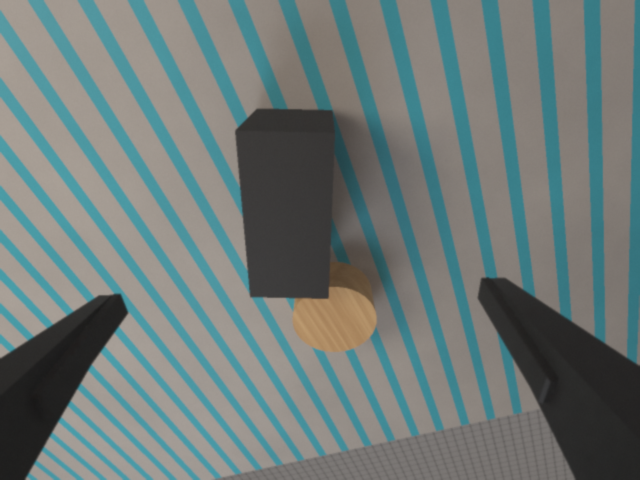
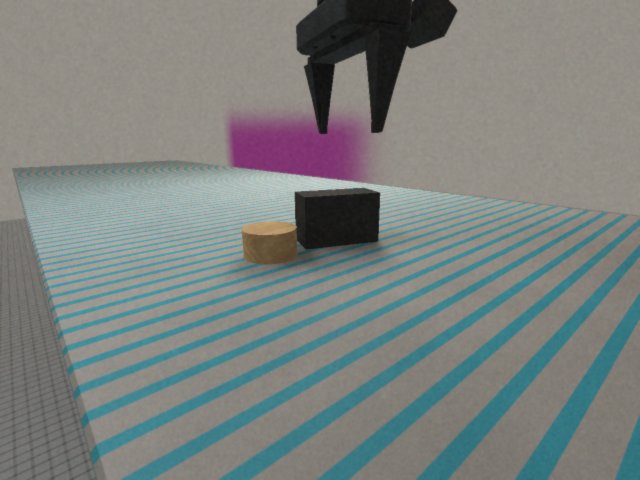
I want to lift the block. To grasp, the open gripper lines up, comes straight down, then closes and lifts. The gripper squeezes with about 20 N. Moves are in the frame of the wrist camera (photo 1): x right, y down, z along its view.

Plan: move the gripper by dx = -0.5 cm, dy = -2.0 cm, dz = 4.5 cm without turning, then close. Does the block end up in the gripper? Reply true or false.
false

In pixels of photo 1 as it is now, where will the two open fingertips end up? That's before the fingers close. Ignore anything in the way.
(174, 231) and (414, 219)

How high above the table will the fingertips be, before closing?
4.9 cm

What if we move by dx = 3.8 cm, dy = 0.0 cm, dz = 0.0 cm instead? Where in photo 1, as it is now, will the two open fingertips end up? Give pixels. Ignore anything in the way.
(269, 302) and (627, 287)

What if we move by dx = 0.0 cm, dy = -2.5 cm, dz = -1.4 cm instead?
(93, 201) and (506, 179)
